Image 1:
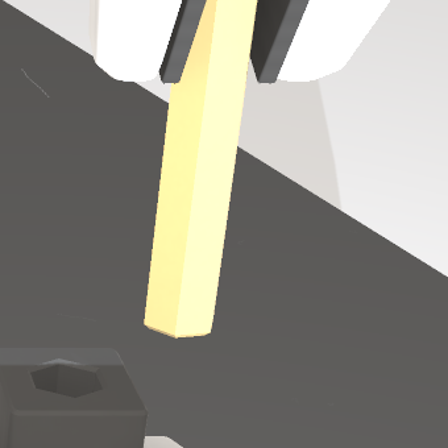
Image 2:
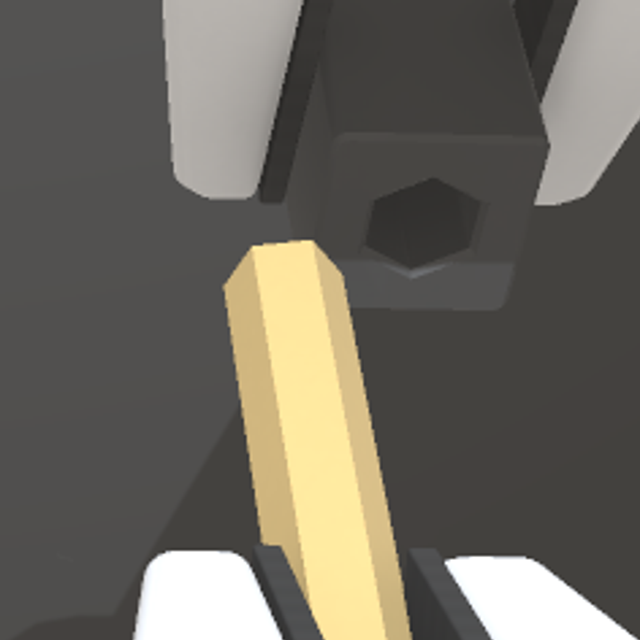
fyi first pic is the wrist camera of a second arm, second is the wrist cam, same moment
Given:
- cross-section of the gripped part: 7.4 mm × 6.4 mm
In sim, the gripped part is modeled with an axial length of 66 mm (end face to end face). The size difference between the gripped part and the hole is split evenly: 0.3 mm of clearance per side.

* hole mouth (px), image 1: (66, 377)
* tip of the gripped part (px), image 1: (178, 325)
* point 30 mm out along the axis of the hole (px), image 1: (98, 95)
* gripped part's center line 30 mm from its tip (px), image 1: (216, 24)
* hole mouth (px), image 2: (423, 228)
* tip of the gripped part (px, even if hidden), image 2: (281, 274)
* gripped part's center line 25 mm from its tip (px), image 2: (333, 576)
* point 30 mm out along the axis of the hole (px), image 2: (495, 570)
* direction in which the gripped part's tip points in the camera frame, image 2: [-0.02, -0.75, 0.66]
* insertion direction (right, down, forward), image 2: [0.00, -0.74, 0.68]
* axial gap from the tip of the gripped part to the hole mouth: 6.8 mm
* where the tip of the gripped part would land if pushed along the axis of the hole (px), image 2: (270, 203)
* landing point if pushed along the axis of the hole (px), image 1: (168, 385)
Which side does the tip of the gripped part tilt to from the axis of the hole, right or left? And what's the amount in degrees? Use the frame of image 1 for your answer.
right, 1.3 deg
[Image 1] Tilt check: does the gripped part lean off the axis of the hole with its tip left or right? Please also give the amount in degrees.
right, 1.3 deg
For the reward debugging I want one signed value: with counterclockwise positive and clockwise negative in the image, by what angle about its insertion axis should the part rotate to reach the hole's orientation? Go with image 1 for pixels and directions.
20.8°
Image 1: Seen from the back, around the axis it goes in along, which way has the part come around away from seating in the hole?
Clockwise
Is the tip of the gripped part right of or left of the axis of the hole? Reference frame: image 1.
right
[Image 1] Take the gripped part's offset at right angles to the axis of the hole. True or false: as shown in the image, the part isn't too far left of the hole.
True
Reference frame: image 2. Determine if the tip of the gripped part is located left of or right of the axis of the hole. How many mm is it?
left, 9.3 mm
